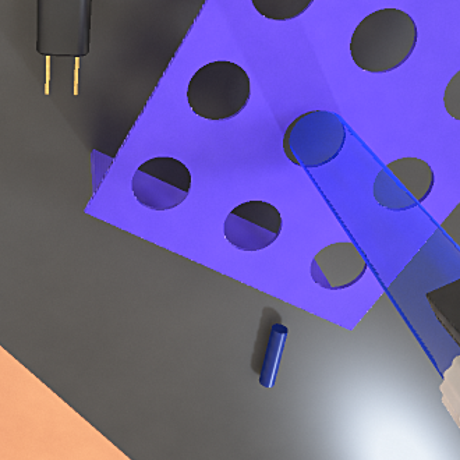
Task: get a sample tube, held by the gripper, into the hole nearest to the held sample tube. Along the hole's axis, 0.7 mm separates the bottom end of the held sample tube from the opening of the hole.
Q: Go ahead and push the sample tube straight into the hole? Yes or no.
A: No. Tilt the sample tube's back end 3.3 degrees up in the image, pivoting on its tip. Shift the sample tube 0.9 mm left and 1.7 mm down in the image. Then guide it straight in.
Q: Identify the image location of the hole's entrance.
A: (314, 139)
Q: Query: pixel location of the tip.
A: (317, 136)
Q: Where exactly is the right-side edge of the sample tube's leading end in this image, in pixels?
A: (343, 136)
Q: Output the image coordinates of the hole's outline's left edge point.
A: (283, 139)
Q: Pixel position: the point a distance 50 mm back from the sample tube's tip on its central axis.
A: (371, 204)
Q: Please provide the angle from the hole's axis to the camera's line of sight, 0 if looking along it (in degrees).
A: 29.9 degrees
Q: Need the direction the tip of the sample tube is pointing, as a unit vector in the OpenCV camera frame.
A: [0.00, -0.46, 0.89]
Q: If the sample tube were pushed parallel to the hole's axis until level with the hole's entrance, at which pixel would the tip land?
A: (317, 135)
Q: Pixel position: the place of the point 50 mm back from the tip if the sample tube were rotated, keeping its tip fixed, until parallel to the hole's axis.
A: (372, 196)
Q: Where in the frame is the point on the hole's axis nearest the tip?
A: (314, 140)
